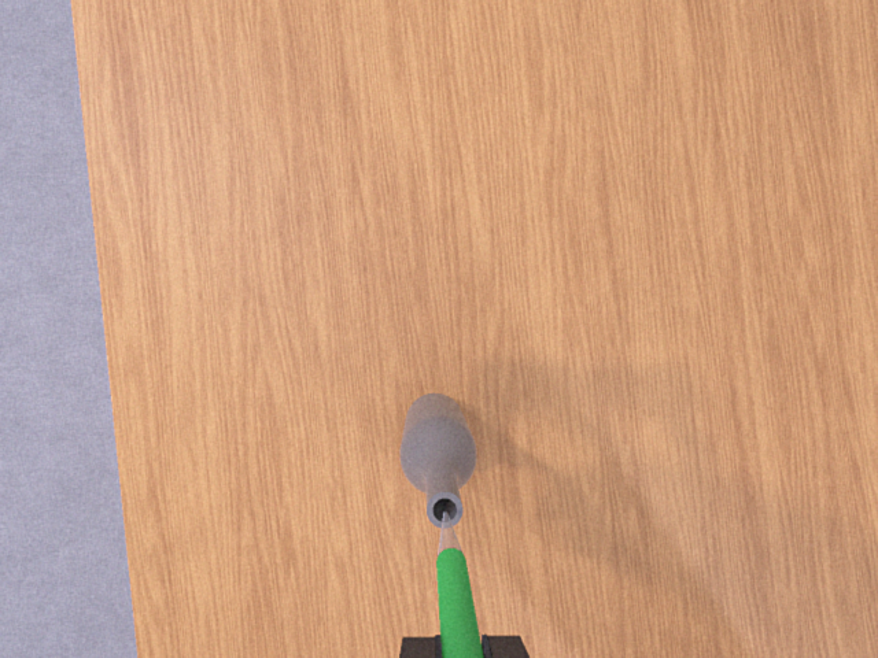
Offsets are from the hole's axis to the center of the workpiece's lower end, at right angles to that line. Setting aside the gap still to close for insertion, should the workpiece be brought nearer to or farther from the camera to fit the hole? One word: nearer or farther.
farther
